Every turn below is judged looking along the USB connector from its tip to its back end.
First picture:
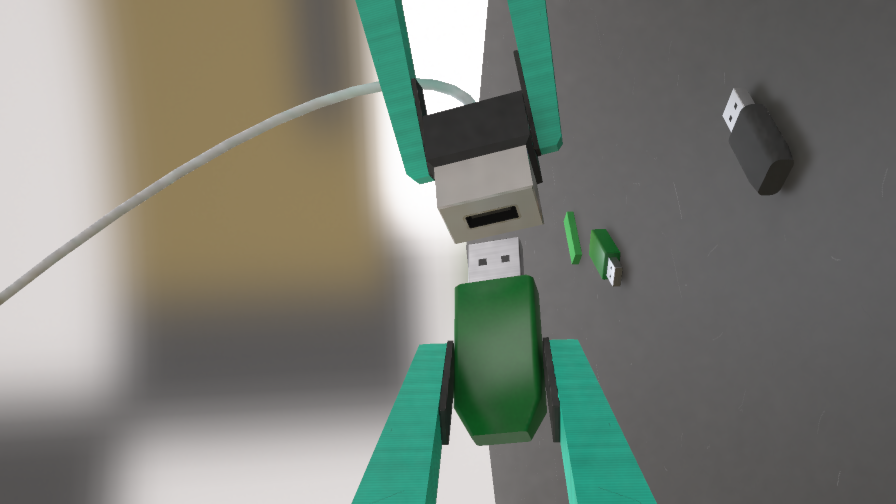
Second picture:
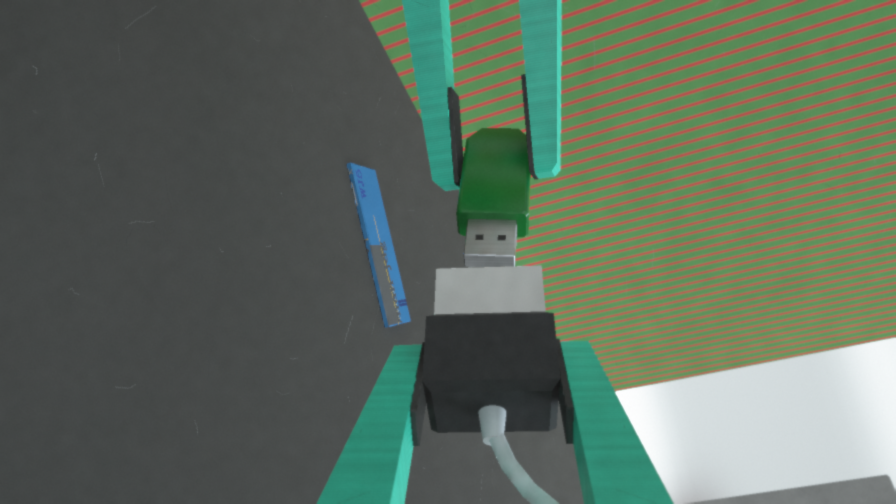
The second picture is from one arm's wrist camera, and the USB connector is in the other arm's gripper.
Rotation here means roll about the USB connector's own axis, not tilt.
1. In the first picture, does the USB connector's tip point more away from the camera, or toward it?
Away
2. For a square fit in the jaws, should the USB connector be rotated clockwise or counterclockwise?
Counterclockwise
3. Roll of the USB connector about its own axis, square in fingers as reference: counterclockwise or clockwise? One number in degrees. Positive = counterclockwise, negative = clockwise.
-11.1
